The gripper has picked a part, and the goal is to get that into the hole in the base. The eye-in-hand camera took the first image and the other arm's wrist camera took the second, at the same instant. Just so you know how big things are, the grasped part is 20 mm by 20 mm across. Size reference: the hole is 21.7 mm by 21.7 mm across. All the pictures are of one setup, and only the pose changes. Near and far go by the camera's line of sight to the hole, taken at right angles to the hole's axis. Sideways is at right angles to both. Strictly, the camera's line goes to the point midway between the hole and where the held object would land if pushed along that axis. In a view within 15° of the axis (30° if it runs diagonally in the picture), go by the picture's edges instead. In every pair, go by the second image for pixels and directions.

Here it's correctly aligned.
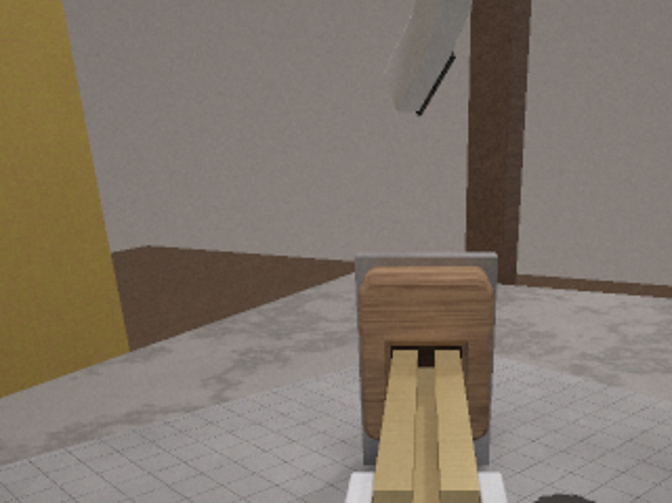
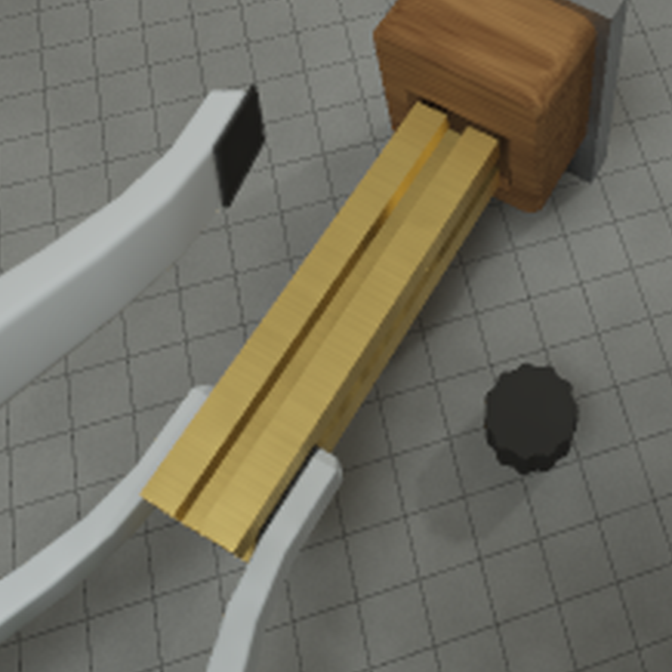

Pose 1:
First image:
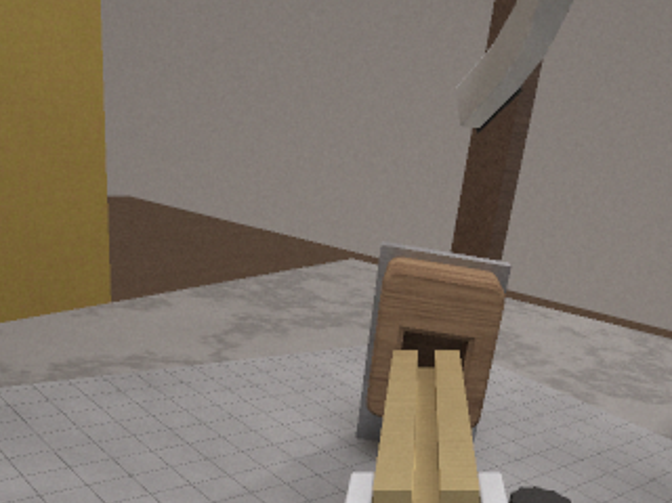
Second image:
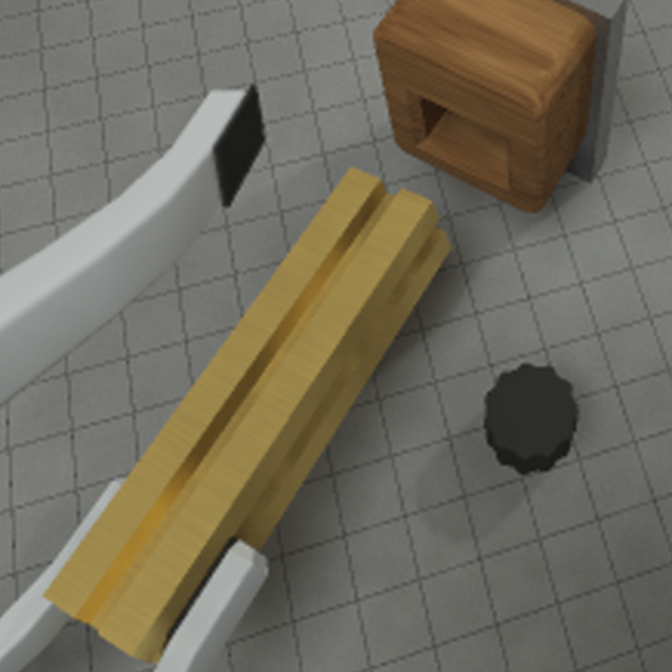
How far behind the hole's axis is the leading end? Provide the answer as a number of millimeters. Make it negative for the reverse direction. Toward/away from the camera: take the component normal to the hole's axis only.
-1
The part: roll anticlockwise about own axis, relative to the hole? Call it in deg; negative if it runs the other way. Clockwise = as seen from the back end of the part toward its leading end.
+9
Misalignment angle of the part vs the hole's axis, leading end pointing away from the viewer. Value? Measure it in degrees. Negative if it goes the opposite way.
0
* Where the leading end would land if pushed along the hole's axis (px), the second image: (451, 134)
